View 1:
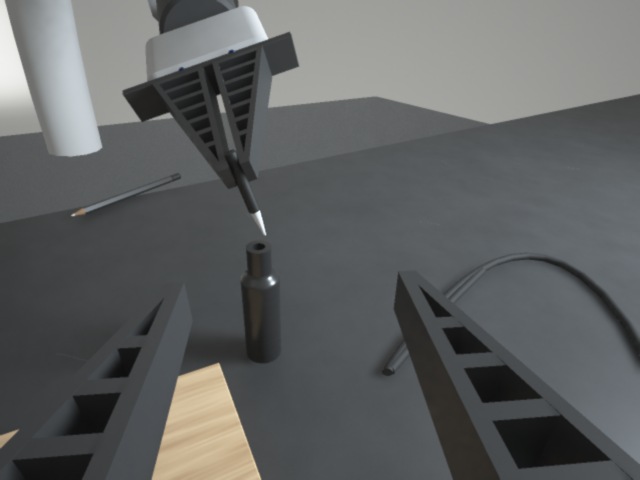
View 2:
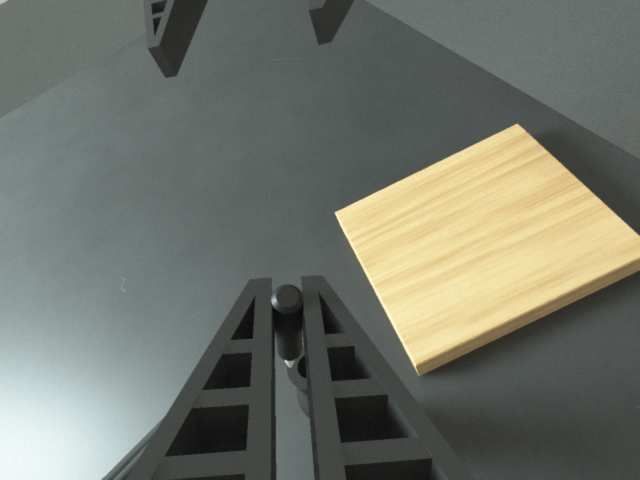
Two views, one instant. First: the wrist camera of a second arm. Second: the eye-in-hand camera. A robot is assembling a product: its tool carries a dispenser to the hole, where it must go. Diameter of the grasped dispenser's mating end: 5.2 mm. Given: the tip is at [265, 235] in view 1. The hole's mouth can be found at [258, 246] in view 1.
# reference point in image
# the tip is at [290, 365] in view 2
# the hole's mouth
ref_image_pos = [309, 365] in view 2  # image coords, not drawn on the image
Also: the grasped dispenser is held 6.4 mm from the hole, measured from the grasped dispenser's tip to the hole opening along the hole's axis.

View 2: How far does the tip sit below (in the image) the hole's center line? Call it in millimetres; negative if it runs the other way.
+1.9
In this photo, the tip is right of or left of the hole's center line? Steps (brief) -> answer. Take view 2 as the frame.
Tip at [290, 365], hole at [309, 365]
Gap along the axis ≈ 6.4 mm
Pushed straight in, it lands at [297, 373]
Its miss has a component of 11.9 px left
Scale that way ≈ 3.09 px/mm
Offset = 11.9 / 3.09 = 3.9 mm
Final answer: Left
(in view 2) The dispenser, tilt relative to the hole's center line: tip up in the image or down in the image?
Up
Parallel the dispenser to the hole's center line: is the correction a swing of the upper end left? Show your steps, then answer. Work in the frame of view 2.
Tip at [290, 365]
50 mm back along its center line: [287, 298]
If it were straight, that would be at [212, 286]
The difference has a component of 71.5 px right
At about 4.42 px/mm, that's 71.5 / 4.42 = 16.2 mm
Its upper end leans asin(16.2 / 50) = 19° that way, so its tip points left
Final answer: Yes
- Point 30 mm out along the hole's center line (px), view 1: [256, 198]
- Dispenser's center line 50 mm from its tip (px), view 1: [229, 152]
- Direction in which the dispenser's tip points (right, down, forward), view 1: [0.30, 0.84, 0.45]
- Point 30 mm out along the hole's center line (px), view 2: [274, 326]
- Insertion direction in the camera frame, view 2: [0.29, 0.56, 0.78]
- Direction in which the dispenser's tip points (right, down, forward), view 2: [-0.04, 0.52, 0.85]
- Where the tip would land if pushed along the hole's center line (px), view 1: [265, 244]
